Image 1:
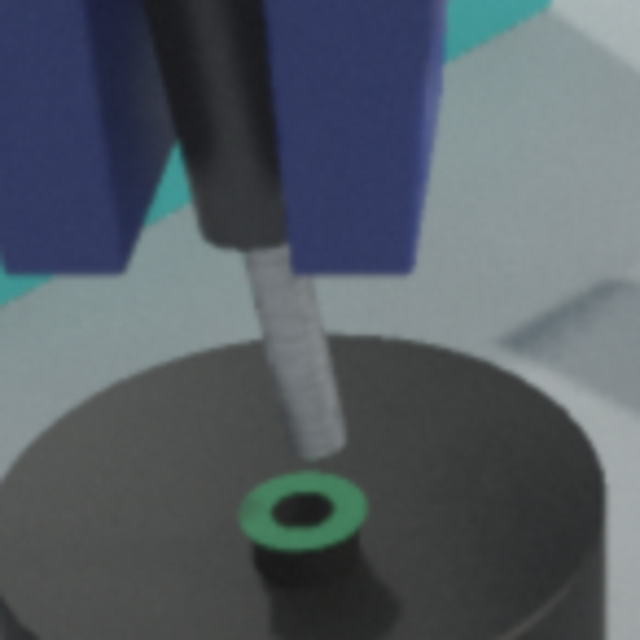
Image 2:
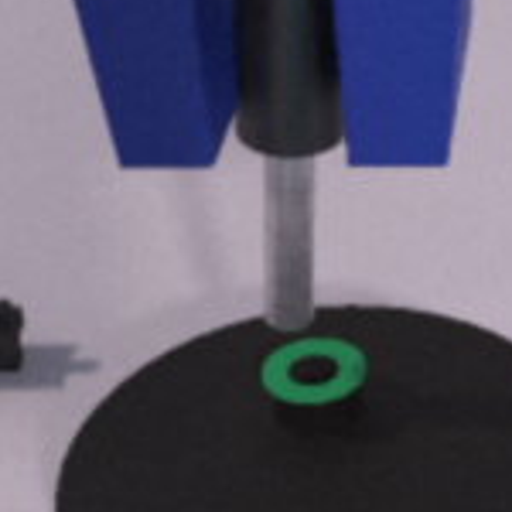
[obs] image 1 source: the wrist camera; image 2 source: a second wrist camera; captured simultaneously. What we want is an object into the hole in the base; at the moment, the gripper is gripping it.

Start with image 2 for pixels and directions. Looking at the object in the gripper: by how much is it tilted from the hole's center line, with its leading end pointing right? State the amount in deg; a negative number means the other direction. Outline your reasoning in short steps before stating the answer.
Leading end at [289, 321]
20 mm back along its center line: [290, 106]
If it were straight, that would be at [262, 104]
The difference has a component of 27.8 px right
At about 13.26 px/mm, that's 27.8 / 13.26 = 2.1 mm
Its top leans asin(2.1 / 20) = 6° that way, so its leading end points left
=> -6
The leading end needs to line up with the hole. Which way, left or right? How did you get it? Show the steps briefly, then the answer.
Leading end at [289, 321], hole at [313, 370]
Gap along the axis ≈ 5.2 mm
Pushed straight in, it lands at [295, 371]
Its miss has a component of 18.2 px left
Scale that way ≈ 12.0 px/mm
Offset = 18.2 / 12.0 = 1.5 mm
=> right
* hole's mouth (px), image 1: [302, 510]
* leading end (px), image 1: [319, 448]
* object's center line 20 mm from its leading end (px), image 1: [260, 189]
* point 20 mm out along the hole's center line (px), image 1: [277, 261]
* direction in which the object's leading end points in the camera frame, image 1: [0.11, 0.83, 0.54]
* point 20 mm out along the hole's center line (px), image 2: [289, 162]
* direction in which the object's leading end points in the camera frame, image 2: [-0.11, 0.83, 0.55]
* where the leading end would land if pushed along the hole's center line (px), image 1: [325, 509]
